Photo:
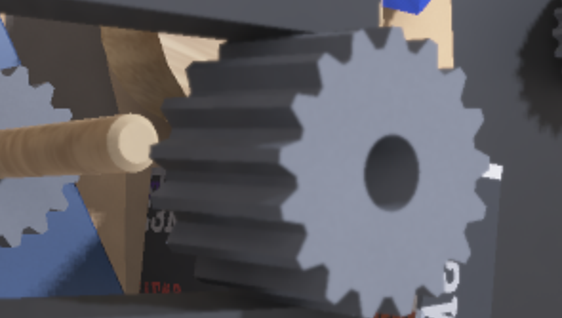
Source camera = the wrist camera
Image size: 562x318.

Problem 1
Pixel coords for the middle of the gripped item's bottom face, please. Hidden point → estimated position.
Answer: (257, 167)
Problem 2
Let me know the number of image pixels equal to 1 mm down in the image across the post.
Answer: 7.3
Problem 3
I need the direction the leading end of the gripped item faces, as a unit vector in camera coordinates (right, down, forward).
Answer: [-0.64, -0.03, 0.76]
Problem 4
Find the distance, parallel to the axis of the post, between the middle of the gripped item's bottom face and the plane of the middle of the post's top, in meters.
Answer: 0.0257 m
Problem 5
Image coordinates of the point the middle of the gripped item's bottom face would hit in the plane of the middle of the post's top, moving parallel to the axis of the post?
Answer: (150, 172)
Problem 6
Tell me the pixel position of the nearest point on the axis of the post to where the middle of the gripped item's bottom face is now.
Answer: (242, 133)
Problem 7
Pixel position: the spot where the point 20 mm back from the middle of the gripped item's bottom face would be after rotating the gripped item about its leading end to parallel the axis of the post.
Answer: (361, 162)
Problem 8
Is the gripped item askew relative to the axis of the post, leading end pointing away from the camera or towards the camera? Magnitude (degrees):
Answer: towards, 3°
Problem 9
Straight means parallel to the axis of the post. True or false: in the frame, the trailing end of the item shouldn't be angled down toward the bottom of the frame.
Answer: True
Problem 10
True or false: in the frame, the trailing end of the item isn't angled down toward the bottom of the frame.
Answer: False
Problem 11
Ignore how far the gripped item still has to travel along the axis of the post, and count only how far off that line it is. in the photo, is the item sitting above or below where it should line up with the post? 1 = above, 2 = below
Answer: 2
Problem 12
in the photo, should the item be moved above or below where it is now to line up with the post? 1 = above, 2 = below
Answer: 1
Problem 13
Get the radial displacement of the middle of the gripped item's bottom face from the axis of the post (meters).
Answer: 0.0046 m
